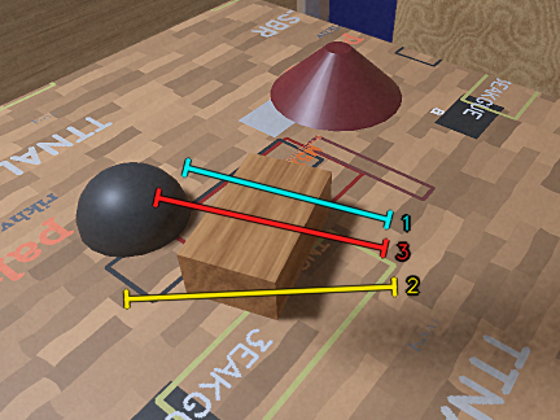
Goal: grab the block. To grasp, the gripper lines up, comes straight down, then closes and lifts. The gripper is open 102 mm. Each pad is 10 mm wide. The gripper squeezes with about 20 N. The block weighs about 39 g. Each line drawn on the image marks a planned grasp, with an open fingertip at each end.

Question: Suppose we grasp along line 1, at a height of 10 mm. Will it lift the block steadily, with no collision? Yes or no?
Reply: Yes
